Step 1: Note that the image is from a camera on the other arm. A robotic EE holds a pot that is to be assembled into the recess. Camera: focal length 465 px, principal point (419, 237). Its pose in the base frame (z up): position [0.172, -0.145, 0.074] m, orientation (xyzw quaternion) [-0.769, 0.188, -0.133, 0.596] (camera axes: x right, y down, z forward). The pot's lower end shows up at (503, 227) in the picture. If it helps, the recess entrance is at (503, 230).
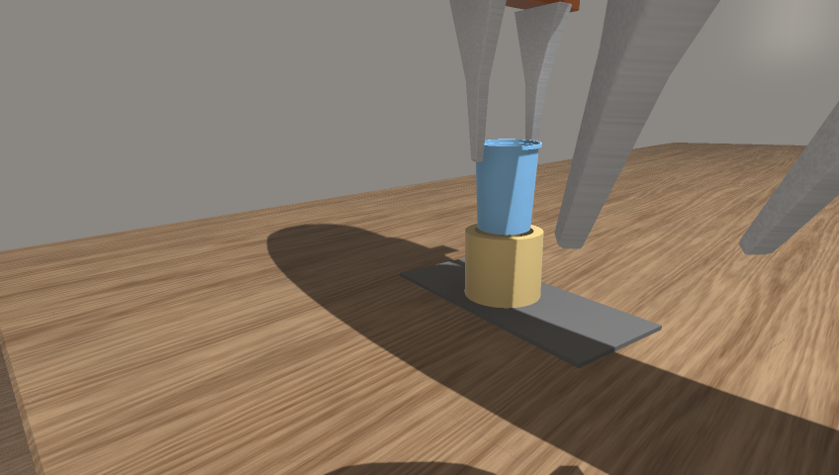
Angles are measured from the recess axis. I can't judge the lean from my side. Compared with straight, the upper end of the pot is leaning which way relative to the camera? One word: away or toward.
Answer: toward
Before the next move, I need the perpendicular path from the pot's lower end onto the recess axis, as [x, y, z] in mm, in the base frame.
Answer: [0.1, -0.2, 0.0]
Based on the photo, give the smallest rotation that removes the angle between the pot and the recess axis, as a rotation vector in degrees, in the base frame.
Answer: [-3, 1, 0]
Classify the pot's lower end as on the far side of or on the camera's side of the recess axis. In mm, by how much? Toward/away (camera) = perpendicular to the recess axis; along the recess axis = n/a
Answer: Hard to tell from this view: somewhere between 5.0 mm to the camera's side and 6.0 mm to the far side. A closer look or another angle would help.
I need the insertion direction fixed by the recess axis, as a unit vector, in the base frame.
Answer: [0.00, 0.00, -1.00]
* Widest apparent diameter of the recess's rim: 59 px
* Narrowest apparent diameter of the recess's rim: 14 px
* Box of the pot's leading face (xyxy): [477, 220, 530, 234]
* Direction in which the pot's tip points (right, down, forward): [0.02, 0.95, 0.30]
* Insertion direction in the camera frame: [0.02, 0.97, 0.25]
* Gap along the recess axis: 1.8 mm
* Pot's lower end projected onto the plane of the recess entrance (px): (503, 229)
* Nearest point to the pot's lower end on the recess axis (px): (503, 227)
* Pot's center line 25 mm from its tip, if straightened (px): (504, 185)
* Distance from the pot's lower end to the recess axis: 0.2 mm
